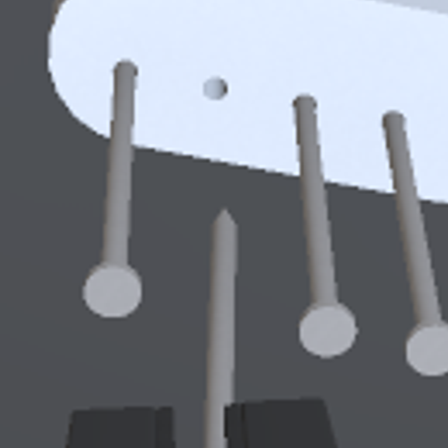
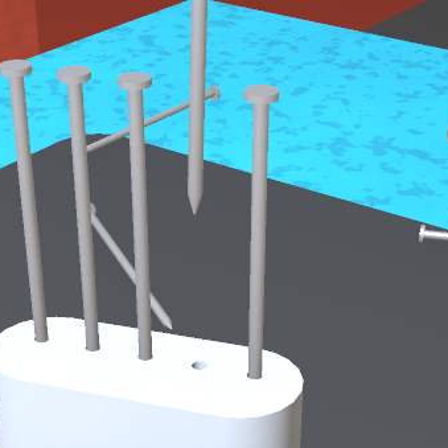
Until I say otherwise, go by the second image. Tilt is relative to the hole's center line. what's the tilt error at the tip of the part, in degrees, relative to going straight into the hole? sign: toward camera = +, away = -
+2°
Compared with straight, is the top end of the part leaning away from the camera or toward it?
Away
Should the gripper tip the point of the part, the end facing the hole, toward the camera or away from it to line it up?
Away from it
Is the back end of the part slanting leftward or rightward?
It slants rightward.
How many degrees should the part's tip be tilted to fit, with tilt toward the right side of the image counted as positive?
2°
